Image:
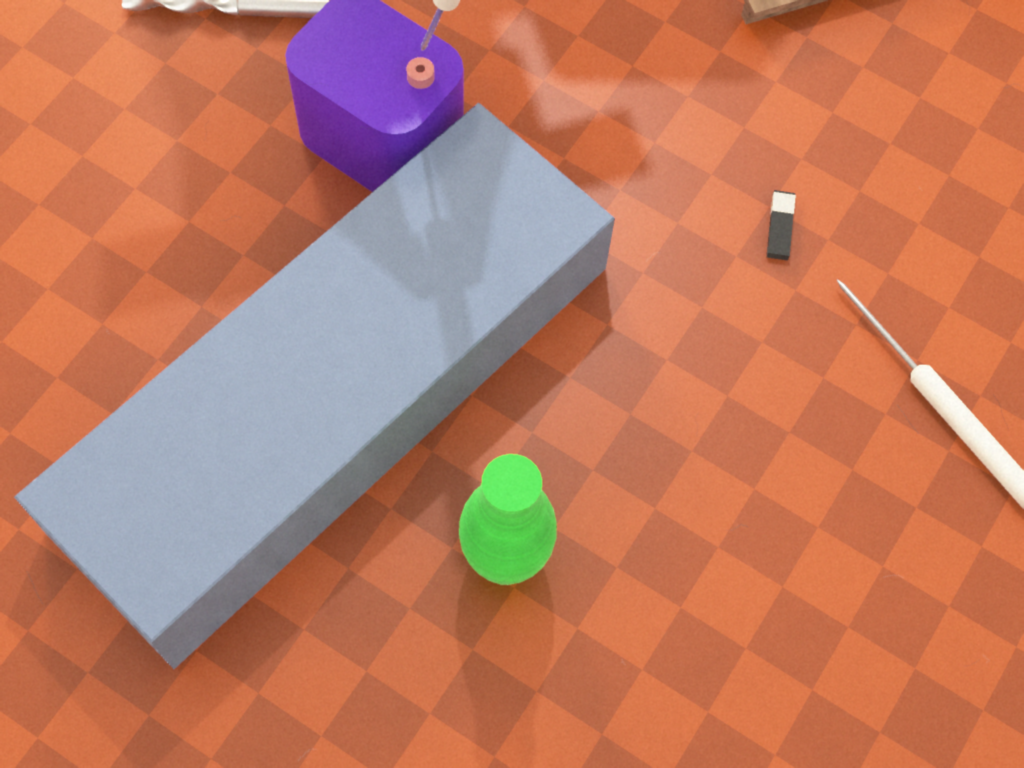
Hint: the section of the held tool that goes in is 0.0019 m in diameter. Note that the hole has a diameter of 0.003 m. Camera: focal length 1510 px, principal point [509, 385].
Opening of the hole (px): [420, 68]
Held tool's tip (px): [421, 50]
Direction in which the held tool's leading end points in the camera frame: [-0.22, 0.14, 0.96]
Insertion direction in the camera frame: [-0.03, 0.39, 0.92]
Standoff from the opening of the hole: 9 mm
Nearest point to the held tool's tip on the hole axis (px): [419, 50]
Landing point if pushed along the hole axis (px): [422, 67]

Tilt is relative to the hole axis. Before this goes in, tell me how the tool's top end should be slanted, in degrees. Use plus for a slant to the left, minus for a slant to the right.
+10.4°

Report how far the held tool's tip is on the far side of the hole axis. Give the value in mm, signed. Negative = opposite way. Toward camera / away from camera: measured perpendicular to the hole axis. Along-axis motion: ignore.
0

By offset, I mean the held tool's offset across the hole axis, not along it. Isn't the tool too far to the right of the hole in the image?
Yes

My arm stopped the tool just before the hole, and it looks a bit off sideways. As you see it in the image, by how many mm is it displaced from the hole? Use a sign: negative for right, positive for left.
-1 mm

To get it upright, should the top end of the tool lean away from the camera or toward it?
away
